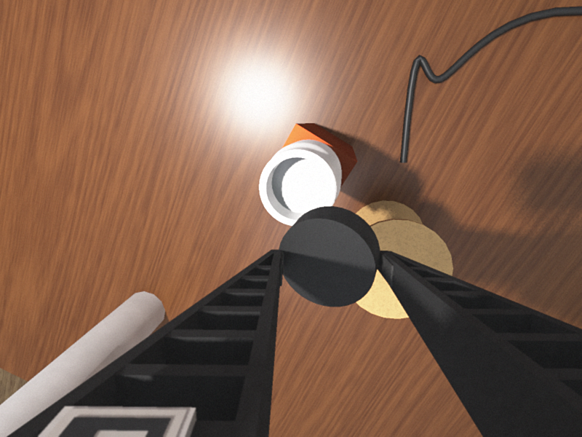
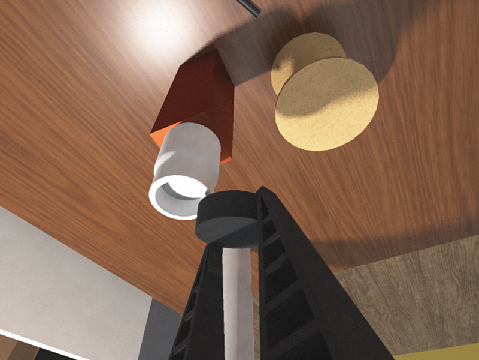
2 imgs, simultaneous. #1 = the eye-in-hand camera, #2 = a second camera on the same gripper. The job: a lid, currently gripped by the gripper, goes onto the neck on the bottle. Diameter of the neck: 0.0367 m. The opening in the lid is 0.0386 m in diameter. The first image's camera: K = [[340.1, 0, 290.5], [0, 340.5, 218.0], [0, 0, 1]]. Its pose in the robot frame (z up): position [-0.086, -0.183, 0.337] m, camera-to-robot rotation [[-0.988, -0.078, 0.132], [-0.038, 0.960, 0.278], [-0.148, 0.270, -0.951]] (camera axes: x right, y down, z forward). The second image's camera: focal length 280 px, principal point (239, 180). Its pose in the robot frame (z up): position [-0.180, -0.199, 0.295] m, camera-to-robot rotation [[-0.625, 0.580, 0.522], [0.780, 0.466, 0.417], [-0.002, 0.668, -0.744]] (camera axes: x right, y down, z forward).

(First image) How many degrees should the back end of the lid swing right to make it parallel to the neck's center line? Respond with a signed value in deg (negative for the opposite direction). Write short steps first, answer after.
Leading end at (333, 249)
10 mm back along its center line: (327, 259)
If it were straight, that would be at (332, 257)
The difference has a component of 3.9 px left
At about 2.3 px/mm, that's 3.9 / 2.3 = 1.7 mm
Its back end leans asin(1.7 / 10) = 10° that way, so its leading end points right
=> 10
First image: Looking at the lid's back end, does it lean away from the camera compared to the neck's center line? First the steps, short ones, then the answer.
If it were straight, the lid would be seen about 21° from end-on
It's seen about 31° from end-on
Its back end leans 31 - 21 = 10° away from the camera, so its leading end points towards the camera
=> Yes
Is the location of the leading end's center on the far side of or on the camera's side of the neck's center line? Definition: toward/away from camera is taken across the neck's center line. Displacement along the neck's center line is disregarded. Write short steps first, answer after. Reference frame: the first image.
The first image: leading end at (333, 249), neck at (297, 189)
The second image: leading end at (235, 209), neck at (181, 200)
Let g be the gap along the axis, d the offset away from the first image's camera, and s the offset to the right in the first image
s ≈ 24.0 mm
In the first image it looks 13.1 mm out along the axis: 0.23 g + 0.92 d - 0.32 s = 13.1
In the second image it looks -0.5 mm out along the axis: 0.73 g + 0.39 d - 0.56 s = -0.5
Solving: g = 6.5 mm, d = 21.0 mm
=> Far side
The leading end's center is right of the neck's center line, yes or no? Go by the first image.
Yes
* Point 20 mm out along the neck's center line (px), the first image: (290, 198)
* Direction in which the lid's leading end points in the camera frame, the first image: [0.35, -0.38, 0.86]
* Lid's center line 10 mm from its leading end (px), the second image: (235, 226)
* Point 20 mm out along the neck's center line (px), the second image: (175, 227)
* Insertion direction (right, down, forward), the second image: [0.00, -0.67, 0.74]
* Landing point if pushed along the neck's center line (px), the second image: (235, 201)
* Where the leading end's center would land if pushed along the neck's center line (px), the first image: (333, 244)
